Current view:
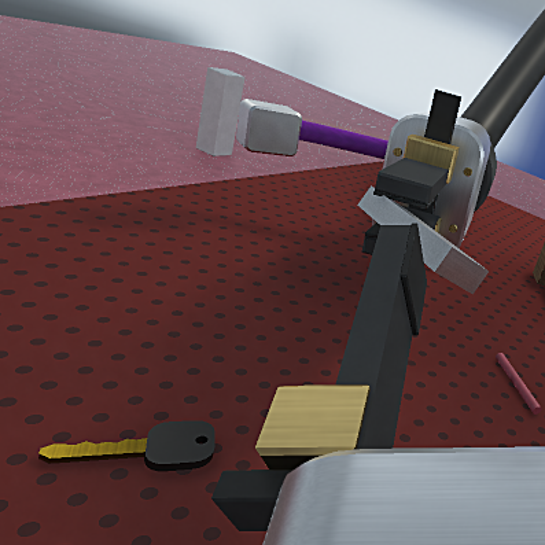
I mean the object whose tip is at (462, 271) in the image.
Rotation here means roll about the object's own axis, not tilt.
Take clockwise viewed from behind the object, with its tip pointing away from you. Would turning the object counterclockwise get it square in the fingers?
no
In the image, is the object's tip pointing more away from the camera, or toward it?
toward
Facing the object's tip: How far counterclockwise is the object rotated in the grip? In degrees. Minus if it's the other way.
-25.6
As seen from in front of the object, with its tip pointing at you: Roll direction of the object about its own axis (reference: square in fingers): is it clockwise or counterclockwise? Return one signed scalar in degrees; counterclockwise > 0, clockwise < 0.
-25.6
